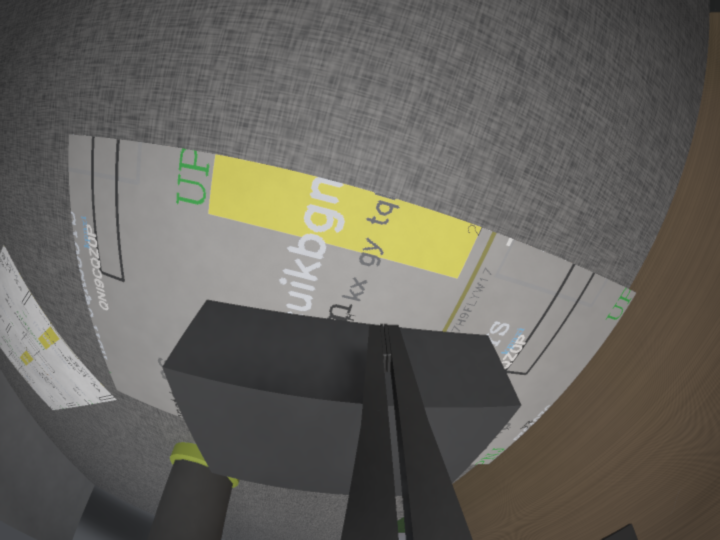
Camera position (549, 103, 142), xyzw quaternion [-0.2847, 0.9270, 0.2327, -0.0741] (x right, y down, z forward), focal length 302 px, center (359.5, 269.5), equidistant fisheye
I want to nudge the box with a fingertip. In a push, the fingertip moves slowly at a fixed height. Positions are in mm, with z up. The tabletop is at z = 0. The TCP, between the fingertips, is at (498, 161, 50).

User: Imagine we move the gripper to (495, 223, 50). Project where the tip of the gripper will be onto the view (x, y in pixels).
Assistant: (313, 408)

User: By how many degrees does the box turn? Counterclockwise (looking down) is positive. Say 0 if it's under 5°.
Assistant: 11

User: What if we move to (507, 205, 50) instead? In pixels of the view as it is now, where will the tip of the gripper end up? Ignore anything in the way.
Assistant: (310, 381)

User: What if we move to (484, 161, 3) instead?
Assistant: (397, 286)
